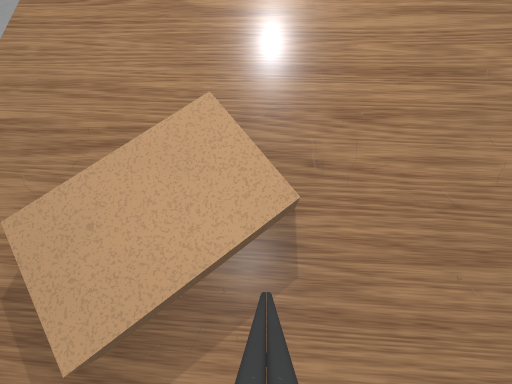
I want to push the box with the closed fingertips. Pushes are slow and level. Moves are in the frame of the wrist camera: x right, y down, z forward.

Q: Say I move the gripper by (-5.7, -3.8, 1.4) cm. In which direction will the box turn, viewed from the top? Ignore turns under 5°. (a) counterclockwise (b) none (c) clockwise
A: b
